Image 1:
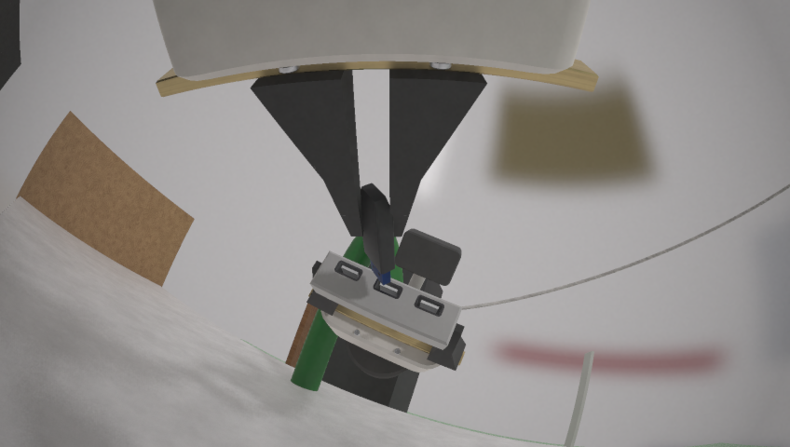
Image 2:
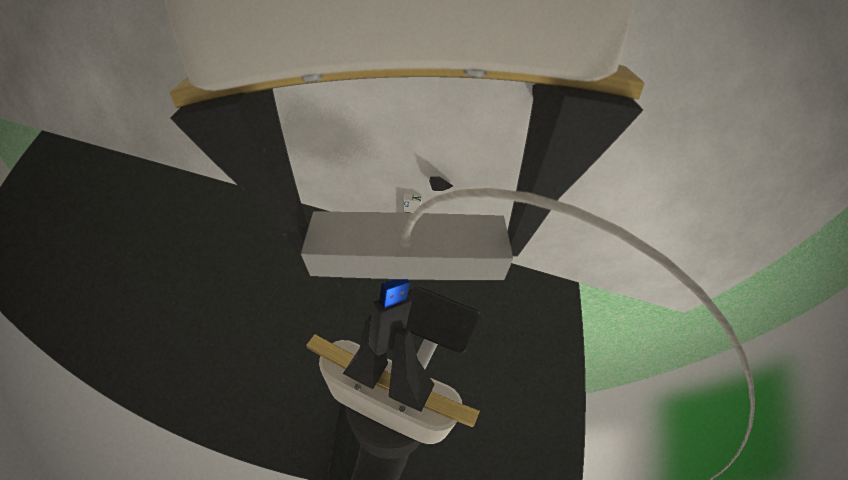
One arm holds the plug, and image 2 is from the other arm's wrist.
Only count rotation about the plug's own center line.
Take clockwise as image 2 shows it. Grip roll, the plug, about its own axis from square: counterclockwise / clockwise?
Clockwise

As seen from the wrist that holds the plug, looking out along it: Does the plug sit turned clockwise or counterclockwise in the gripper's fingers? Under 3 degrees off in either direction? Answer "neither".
Counterclockwise
